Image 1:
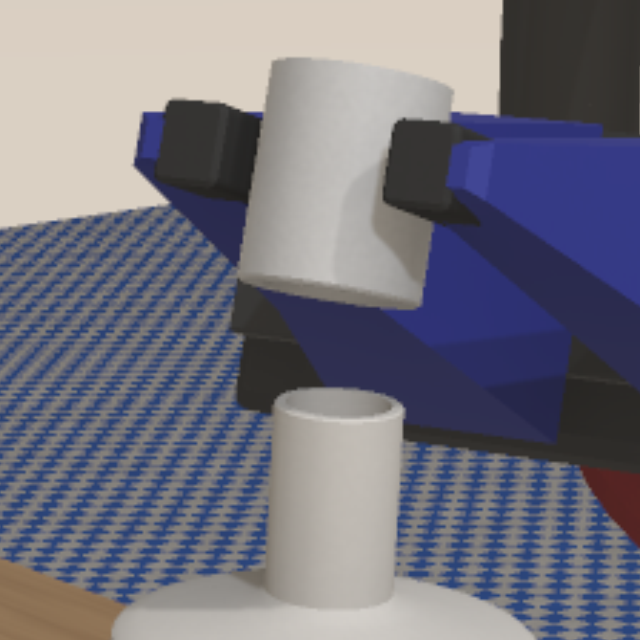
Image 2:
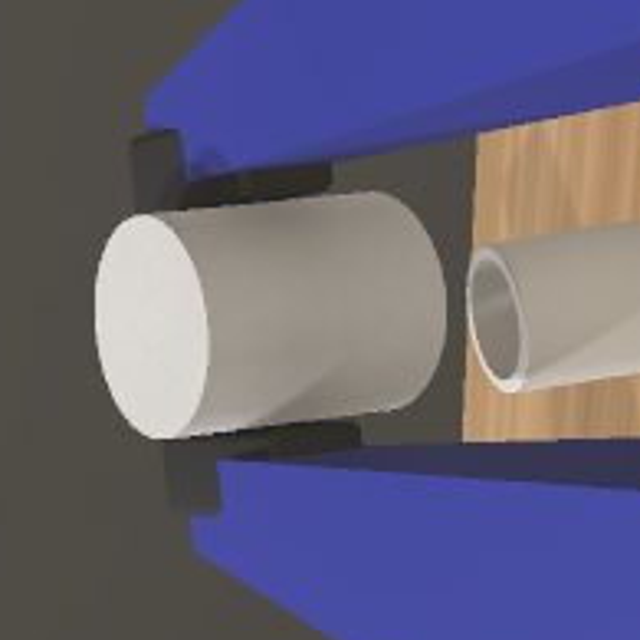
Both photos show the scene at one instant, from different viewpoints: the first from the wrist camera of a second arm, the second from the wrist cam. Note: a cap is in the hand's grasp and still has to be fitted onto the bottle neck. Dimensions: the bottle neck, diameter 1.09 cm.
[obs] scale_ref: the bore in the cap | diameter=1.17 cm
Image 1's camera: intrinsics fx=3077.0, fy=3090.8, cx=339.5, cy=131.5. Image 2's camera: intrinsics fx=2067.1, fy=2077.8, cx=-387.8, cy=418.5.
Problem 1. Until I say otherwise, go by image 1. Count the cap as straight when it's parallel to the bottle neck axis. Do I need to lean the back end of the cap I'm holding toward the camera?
Yes.
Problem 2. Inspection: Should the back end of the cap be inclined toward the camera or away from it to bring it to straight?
The back end should be inclined 17° toward the camera.
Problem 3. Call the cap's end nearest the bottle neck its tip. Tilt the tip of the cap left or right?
Right
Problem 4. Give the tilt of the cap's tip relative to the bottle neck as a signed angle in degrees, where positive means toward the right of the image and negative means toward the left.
-6°
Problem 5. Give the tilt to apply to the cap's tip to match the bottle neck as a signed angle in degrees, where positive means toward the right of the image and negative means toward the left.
+6°
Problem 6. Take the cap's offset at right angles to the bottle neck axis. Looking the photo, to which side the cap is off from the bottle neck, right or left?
Left
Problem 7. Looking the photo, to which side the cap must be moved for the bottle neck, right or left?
Right
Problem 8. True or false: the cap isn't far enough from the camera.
False
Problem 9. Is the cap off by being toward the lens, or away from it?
Away from the lens, 3 mm.
